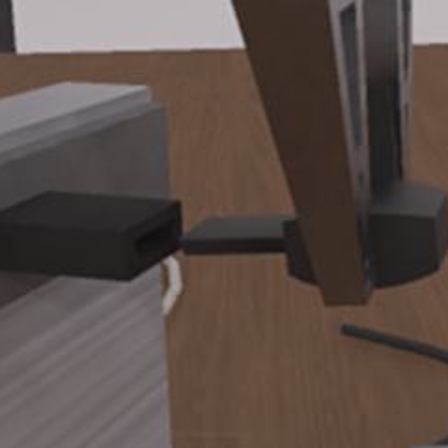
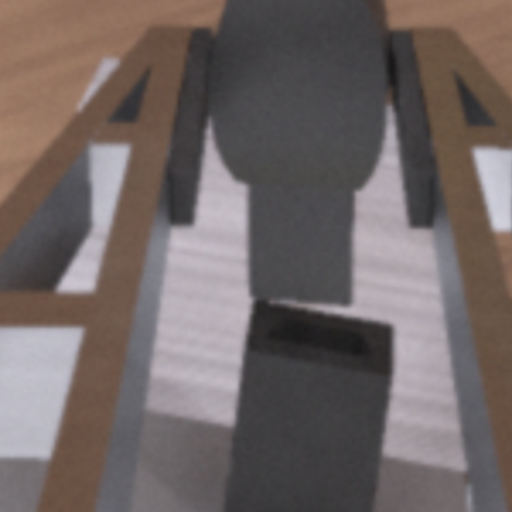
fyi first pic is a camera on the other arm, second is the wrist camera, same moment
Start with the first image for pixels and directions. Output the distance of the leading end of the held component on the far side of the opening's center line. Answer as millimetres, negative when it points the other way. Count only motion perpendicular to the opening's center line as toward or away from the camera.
2.3
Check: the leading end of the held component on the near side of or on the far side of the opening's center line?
far side
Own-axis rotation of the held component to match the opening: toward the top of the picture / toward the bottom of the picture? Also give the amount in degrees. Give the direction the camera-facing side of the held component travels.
up, 0.3 degrees
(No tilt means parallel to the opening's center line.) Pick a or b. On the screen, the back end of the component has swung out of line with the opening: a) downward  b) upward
b
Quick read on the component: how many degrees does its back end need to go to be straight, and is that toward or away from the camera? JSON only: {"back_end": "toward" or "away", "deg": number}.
{"back_end": "toward", "deg": 4.8}
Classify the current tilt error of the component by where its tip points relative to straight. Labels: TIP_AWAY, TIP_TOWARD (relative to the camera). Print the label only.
TIP_TOWARD
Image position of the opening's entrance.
[155, 239]
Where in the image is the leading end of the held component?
[193, 237]
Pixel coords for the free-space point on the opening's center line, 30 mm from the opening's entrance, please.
[366, 257]
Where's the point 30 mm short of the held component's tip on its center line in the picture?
[409, 231]
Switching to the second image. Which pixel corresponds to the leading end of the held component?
[301, 292]
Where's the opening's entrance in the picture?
[320, 336]
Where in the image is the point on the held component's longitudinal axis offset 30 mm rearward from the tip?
[301, 18]
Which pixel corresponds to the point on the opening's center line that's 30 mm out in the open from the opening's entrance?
[358, 58]
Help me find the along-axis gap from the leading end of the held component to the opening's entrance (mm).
4.3 mm
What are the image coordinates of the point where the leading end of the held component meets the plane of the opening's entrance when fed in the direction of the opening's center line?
[296, 331]
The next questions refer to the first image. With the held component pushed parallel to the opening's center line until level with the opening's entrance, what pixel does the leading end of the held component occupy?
[165, 235]
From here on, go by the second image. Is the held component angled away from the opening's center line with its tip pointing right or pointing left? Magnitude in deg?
right, 6.4 degrees
